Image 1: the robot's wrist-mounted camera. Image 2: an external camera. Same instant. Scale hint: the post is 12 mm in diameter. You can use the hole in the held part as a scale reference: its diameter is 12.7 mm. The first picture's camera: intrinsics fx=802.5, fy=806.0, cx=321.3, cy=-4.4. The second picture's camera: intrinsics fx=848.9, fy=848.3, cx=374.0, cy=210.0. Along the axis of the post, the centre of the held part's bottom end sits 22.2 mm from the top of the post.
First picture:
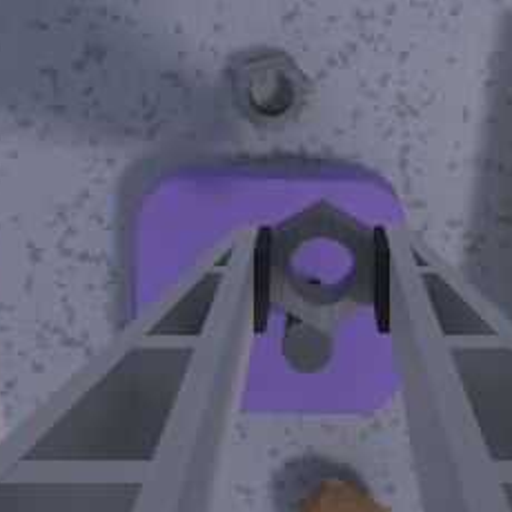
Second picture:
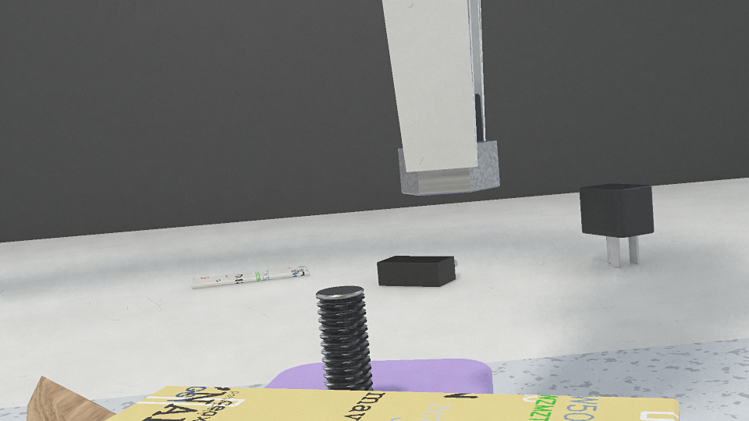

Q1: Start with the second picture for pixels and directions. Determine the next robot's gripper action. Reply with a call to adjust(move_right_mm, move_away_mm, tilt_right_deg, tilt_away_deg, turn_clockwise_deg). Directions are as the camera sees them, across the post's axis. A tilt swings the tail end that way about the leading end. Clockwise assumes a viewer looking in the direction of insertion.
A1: adjust(-27.4, 8.4, 0, 0, 0)
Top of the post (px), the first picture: (307, 348)
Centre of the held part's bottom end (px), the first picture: (321, 254)
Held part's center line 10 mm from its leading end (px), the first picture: (321, 271)
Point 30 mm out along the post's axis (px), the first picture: (304, 418)
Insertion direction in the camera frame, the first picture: [0.00, 0.00, 1.00]
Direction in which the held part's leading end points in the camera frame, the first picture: [0.00, 0.00, 1.00]
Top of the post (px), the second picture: (339, 290)
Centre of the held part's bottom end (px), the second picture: (450, 190)
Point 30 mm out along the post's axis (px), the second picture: (328, 164)
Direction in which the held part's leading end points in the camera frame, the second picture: [0.09, 0.99, 0.10]
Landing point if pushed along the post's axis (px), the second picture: (458, 287)
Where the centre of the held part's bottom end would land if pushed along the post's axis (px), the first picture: (321, 222)

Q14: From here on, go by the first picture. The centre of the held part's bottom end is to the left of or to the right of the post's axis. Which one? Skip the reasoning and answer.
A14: Right
